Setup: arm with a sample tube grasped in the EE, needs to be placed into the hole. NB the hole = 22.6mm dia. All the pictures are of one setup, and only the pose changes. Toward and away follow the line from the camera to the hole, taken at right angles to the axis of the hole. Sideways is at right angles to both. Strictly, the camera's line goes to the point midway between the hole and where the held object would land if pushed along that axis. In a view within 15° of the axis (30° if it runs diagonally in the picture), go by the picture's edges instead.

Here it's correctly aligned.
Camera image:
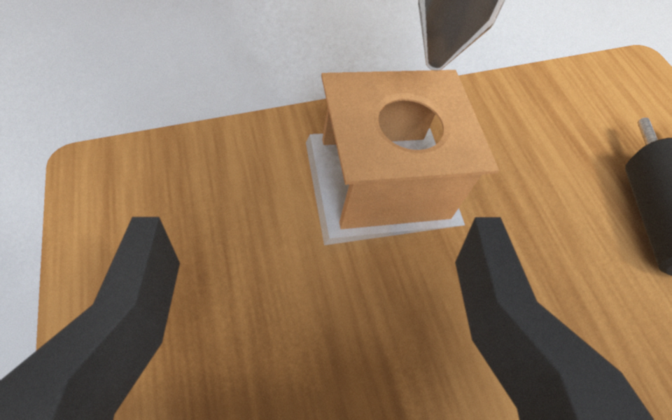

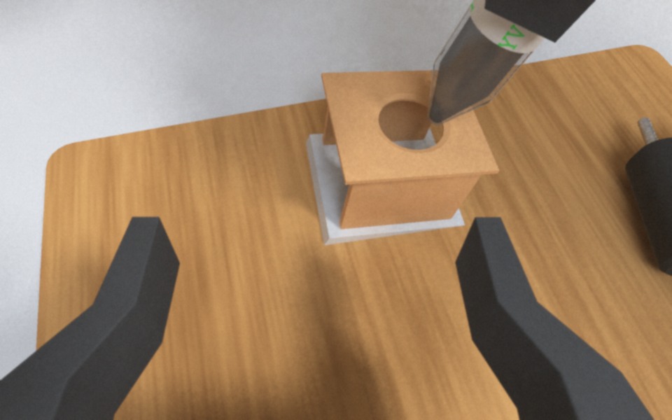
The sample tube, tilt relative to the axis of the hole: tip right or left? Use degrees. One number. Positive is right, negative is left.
-10

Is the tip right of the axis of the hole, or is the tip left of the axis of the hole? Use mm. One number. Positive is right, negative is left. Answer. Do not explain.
6.5
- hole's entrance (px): (411, 121)
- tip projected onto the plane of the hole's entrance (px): (430, 127)
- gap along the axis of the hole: 3.8 mm

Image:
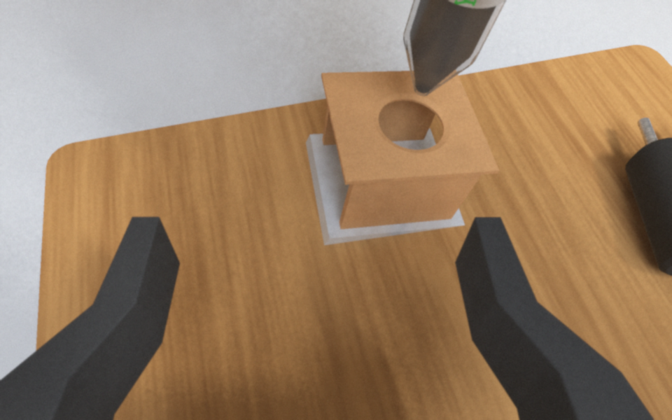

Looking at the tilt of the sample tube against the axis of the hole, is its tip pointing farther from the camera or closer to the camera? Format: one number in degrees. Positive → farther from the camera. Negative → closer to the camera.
5

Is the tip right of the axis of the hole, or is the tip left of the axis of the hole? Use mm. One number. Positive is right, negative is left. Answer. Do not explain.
-0.8
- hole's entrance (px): (411, 121)
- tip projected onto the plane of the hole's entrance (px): (407, 127)
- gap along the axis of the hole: 17.1 mm

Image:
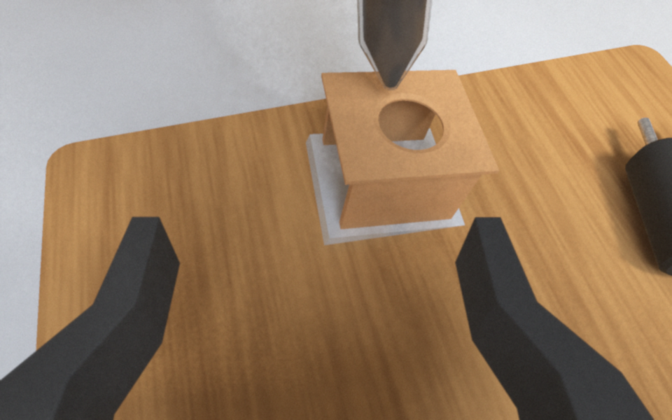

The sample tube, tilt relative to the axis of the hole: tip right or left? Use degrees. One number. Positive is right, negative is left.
11

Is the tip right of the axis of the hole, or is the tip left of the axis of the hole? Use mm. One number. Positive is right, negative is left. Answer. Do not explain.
-10.7
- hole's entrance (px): (411, 121)
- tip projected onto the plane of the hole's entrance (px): (385, 101)
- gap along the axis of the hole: 7.4 mm

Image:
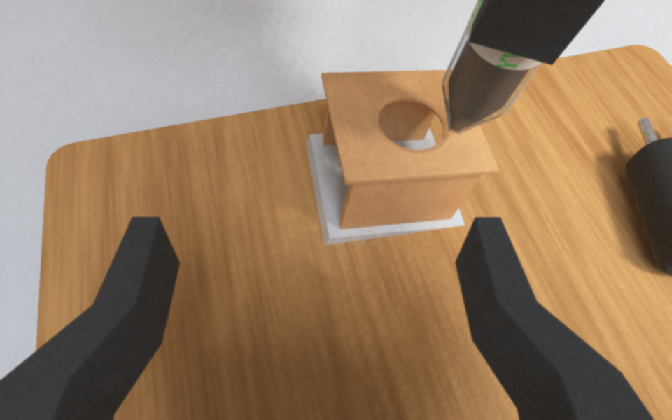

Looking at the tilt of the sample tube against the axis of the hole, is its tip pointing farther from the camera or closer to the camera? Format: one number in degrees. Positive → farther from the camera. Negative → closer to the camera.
7

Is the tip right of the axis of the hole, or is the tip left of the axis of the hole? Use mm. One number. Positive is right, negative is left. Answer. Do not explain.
13.9
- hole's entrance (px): (411, 121)
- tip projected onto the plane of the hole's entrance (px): (449, 140)
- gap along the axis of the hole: 6.3 mm

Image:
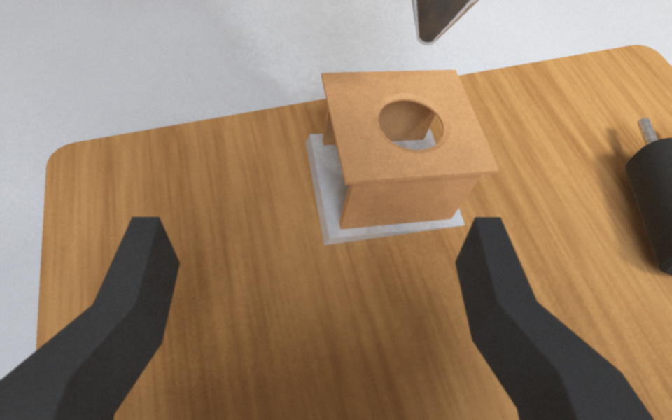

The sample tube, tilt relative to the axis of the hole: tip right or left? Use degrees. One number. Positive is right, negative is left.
0

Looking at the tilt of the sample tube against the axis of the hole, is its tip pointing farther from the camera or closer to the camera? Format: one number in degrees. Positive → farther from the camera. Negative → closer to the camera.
0

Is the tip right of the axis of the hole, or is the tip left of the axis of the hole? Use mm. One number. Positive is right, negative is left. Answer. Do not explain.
-4.9
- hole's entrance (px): (411, 121)
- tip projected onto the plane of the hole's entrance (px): (401, 108)
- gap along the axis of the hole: 28.3 mm

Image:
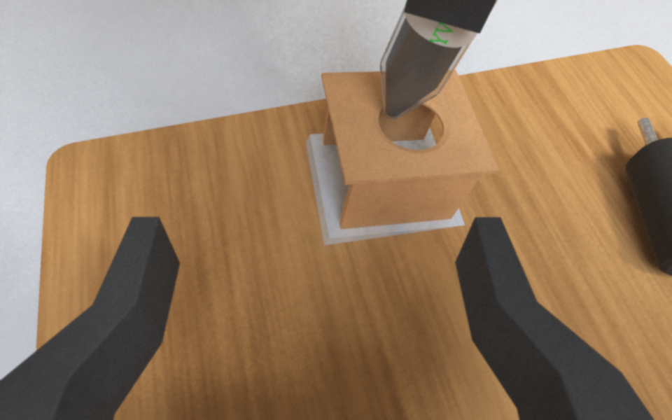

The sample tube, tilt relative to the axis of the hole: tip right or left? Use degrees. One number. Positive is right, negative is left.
-7

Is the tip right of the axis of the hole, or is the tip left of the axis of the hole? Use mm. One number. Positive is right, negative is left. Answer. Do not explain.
-7.5
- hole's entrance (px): (411, 121)
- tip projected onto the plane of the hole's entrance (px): (390, 114)
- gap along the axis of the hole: 0.5 mm

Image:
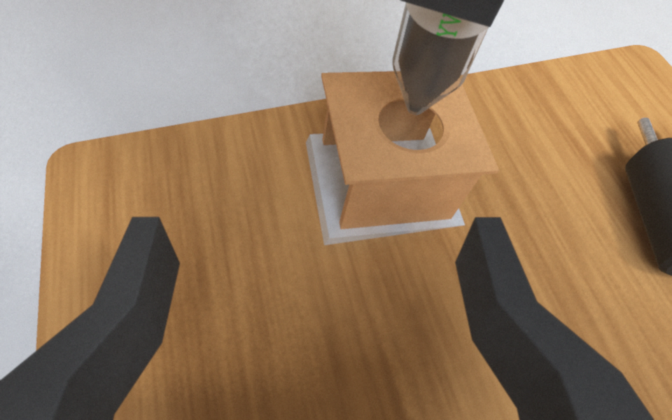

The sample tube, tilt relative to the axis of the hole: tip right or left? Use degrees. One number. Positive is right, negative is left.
2

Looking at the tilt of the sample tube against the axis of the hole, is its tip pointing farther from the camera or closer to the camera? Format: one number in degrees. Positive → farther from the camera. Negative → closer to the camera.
7

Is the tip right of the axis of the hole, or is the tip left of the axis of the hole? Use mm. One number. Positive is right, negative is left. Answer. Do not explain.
-0.7
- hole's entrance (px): (411, 121)
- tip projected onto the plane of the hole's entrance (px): (405, 133)
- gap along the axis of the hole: 11.6 mm
